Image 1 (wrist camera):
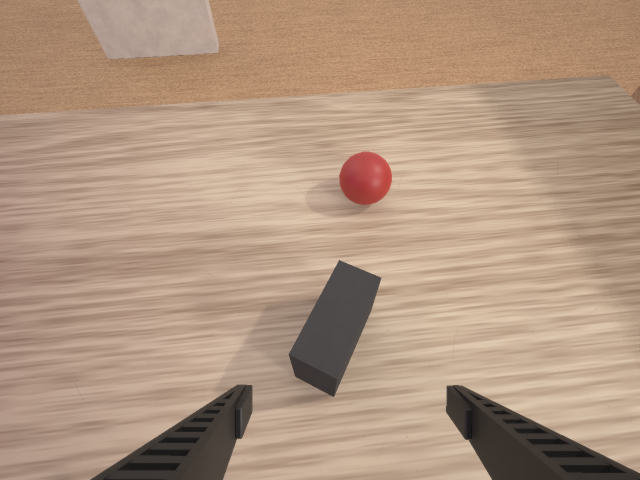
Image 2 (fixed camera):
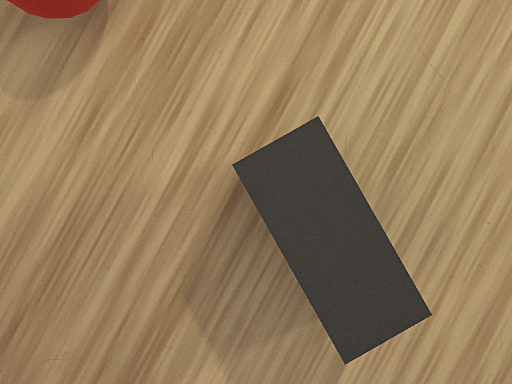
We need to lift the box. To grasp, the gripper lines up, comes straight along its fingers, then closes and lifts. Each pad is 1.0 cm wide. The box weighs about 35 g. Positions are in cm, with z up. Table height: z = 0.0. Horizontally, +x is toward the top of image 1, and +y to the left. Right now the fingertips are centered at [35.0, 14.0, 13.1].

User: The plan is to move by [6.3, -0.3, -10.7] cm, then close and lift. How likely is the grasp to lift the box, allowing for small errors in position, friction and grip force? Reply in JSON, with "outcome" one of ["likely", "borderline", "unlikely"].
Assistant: {"outcome": "likely"}

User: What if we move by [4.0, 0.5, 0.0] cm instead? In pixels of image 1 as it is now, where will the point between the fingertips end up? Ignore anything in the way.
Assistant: [334, 298]

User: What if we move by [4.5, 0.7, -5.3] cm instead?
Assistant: [327, 328]

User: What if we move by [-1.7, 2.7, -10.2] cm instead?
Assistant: [293, 458]

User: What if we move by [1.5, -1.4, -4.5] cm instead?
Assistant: [368, 380]
